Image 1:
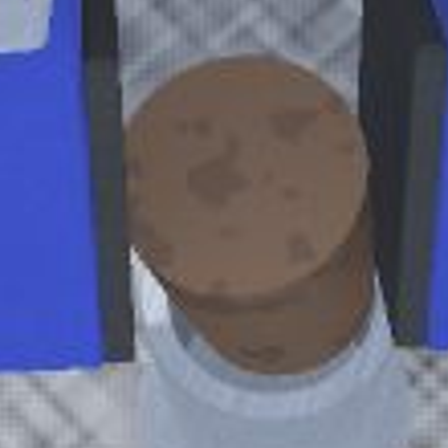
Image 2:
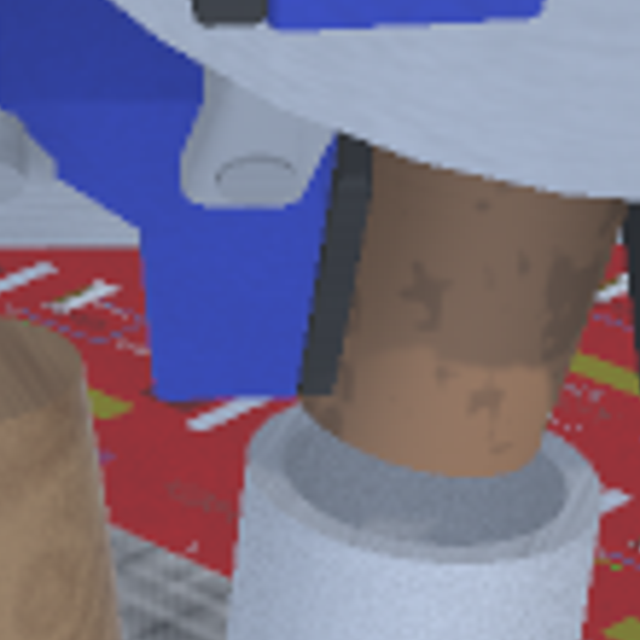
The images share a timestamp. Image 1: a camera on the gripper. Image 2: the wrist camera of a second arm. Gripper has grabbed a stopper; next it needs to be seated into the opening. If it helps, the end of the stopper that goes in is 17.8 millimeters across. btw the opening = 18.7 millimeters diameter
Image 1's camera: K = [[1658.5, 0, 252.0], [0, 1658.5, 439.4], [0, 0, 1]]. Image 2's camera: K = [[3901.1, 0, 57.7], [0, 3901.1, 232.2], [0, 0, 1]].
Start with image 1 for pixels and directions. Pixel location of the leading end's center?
[281, 286]

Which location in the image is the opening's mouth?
[271, 293]

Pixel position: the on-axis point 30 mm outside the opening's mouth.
[269, 146]

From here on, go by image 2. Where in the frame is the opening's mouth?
[424, 473]

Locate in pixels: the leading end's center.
[417, 413]

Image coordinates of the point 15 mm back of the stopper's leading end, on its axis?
[476, 207]

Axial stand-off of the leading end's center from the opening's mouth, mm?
3.9 mm

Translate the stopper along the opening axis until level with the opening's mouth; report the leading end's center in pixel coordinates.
[410, 466]

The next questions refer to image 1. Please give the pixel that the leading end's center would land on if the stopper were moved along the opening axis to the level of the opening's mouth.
[281, 302]

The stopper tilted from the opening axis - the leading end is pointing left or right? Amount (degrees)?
Right, 7°

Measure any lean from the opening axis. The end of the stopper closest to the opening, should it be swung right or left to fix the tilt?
It should be swung left.

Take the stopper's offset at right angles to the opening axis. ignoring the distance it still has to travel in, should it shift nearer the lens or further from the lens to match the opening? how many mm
further from the lens, 0.8 mm

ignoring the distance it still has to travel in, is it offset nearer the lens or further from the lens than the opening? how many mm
nearer the lens, 0.8 mm

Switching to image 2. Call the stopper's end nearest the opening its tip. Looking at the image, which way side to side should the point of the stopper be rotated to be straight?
Right
